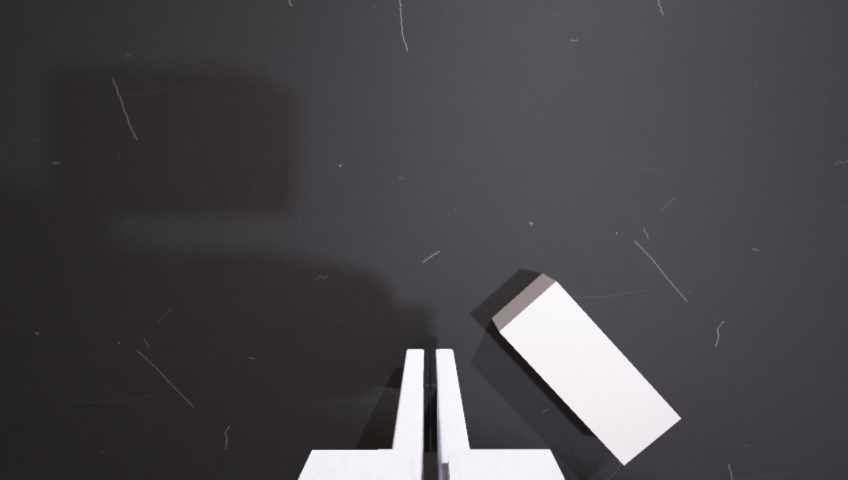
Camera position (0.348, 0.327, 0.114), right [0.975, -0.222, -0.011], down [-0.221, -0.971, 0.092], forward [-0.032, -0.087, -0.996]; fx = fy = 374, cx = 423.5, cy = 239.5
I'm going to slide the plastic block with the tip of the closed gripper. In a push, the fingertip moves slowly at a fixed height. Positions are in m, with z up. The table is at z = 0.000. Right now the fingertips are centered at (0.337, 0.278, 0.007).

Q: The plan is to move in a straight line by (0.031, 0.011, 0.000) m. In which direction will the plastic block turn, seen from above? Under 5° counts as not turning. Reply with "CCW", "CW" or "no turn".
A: CW
